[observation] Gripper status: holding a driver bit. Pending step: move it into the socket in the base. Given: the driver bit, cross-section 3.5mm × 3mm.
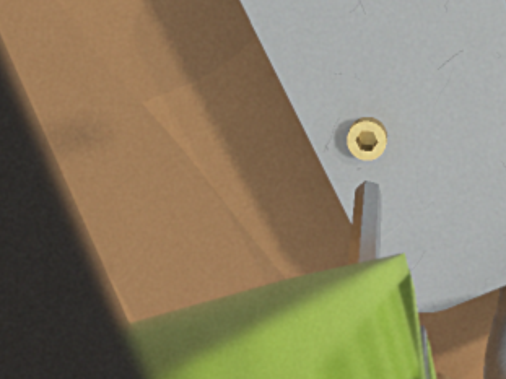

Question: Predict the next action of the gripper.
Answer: Tilt the driver bit's rear end 2° left and 4° up in the image, pivoting on its tip. Turn it 11° counterclockwise, as seen from its rear end. Move the driver bit 2.7 mm left and 2.7 mm down in the image. Then push it straight in.

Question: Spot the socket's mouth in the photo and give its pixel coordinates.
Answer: (366, 141)

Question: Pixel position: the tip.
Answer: (368, 192)

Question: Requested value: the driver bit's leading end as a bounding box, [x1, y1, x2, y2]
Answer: [355, 180, 381, 204]

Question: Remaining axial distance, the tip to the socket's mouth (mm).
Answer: Can't tell exactly from nearly end-on: probably 29 to 46 mm. A side view would settle it.

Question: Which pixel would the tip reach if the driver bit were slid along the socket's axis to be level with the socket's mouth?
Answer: (383, 124)

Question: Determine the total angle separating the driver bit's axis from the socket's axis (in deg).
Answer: 5°
